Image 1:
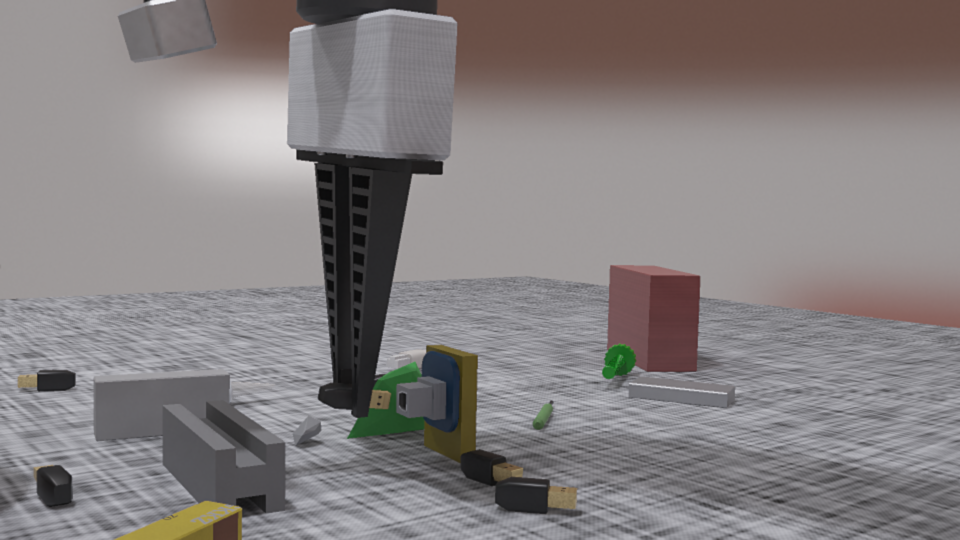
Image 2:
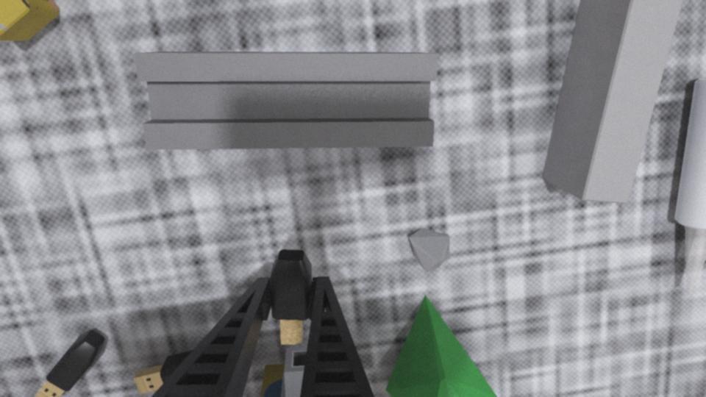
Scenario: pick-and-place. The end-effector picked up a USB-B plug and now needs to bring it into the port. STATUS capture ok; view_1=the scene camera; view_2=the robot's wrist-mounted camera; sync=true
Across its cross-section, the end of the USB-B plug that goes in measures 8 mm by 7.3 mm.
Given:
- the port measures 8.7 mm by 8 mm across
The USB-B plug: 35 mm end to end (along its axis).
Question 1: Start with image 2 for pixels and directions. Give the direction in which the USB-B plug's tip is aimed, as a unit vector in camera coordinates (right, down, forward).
[-0.04, 0.90, 0.44]
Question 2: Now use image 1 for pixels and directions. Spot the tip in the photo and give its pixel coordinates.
(386, 399)
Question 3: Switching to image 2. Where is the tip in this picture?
(292, 337)
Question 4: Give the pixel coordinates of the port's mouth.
(304, 358)
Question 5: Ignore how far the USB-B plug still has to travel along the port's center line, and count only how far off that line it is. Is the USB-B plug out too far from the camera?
No
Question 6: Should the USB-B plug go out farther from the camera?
Yes
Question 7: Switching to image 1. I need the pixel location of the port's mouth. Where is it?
(402, 400)
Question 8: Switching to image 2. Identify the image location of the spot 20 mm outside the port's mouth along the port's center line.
(302, 310)
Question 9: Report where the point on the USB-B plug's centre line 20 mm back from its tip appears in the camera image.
(291, 291)
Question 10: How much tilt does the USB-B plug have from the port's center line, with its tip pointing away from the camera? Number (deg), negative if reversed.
9
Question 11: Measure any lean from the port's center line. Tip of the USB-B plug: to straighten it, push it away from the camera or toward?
Toward
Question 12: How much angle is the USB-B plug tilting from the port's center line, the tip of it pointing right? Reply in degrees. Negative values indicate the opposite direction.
-2
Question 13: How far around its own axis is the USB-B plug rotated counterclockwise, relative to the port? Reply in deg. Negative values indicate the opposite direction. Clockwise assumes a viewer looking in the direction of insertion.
-4
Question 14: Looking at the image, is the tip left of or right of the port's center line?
Left
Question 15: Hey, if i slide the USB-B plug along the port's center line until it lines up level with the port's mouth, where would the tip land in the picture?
(293, 363)
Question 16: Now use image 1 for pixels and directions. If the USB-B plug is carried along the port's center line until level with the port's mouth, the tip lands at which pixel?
(406, 397)
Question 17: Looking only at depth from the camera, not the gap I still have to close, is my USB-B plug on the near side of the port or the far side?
It's on the near side.
